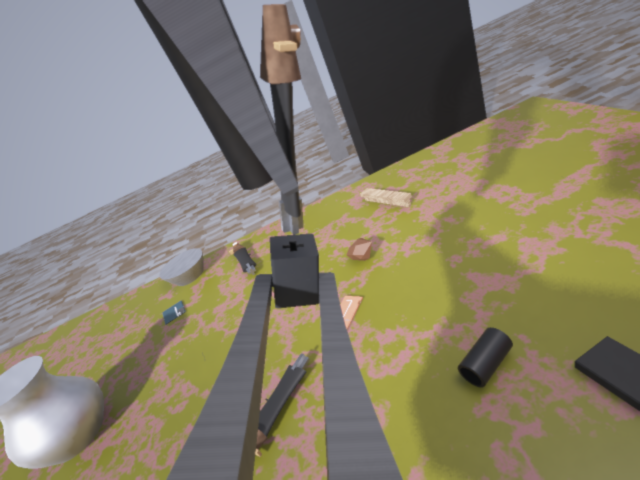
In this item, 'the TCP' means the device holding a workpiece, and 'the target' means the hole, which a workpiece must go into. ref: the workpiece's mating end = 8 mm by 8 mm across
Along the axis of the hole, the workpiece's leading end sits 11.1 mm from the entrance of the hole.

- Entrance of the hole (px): x=293, y=245
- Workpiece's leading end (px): x=292, y=229
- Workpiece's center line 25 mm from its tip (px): x=287, y=167
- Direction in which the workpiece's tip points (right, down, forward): [0.03, 0.82, 0.57]
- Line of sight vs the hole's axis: 60°
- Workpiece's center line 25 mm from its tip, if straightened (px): x=288, y=164
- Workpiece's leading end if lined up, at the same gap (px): x=291, y=221
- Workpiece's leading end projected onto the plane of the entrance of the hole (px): x=294, y=254
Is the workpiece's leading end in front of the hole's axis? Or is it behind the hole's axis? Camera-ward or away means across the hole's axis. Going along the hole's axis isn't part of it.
In front
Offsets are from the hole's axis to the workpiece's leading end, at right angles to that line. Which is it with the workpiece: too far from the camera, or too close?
Too close to the camera, 6.6 mm.
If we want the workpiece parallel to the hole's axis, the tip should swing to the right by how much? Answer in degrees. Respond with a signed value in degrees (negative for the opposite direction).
-1
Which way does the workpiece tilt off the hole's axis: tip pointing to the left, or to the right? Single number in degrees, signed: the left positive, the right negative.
-1
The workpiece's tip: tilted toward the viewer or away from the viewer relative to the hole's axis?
Away
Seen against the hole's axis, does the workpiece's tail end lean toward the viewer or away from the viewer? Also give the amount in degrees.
5° toward
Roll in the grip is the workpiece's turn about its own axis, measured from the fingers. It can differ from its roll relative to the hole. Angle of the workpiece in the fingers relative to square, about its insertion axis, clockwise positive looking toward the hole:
-14°
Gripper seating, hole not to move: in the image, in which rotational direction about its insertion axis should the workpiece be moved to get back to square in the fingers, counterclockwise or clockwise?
Clockwise
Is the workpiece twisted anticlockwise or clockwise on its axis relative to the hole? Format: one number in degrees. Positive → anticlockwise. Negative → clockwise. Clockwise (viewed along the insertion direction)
14
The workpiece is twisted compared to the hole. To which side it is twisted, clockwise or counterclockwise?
Counterclockwise
